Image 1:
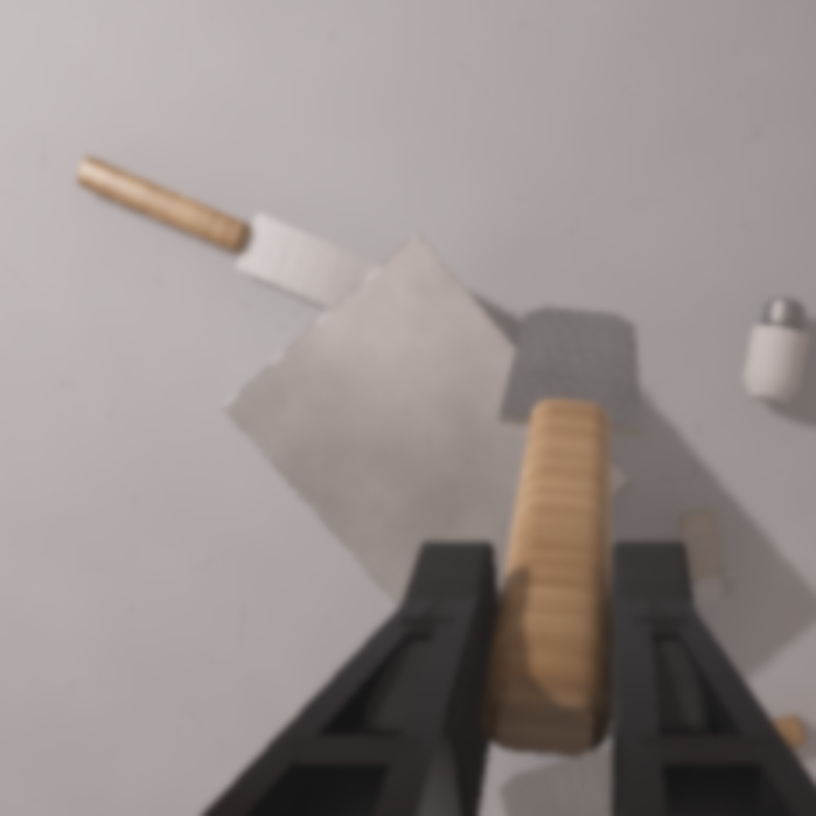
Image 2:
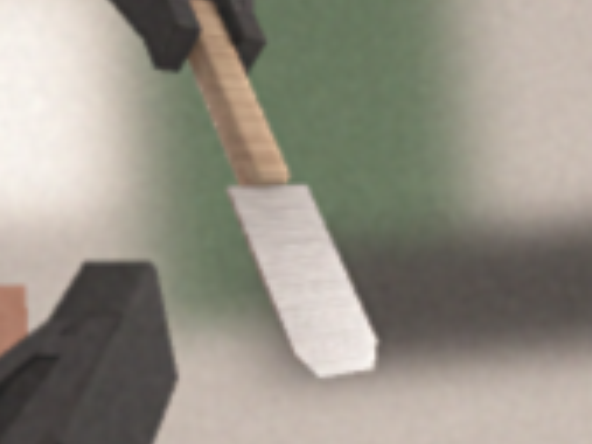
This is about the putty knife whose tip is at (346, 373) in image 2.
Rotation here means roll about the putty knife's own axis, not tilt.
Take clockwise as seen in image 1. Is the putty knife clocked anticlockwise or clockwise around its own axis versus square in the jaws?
Clockwise

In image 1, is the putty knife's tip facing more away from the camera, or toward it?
Away
